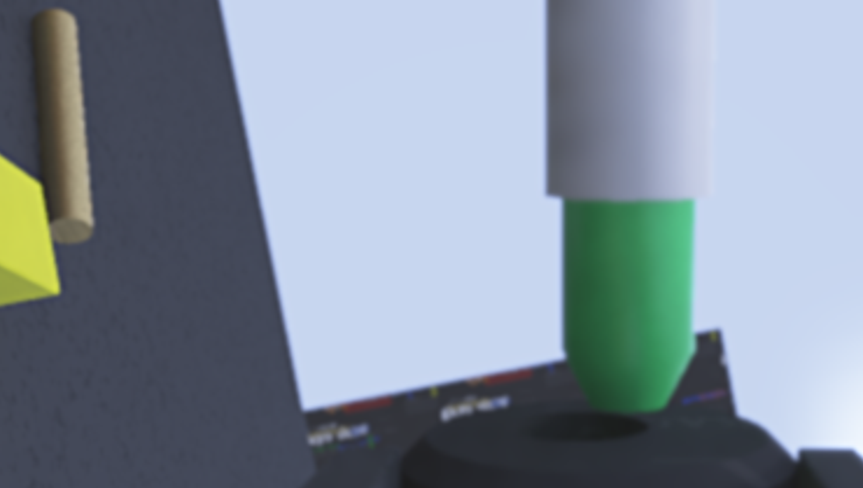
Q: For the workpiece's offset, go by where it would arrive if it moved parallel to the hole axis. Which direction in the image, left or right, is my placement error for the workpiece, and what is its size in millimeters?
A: Right, 5 mm

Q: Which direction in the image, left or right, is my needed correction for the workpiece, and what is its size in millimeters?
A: Left, 5 mm

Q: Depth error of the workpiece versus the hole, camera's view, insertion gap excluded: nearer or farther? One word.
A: nearer

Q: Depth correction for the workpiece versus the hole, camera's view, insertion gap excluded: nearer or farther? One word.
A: farther

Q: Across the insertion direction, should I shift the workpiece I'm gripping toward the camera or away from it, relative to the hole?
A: I should shift it away from the camera.
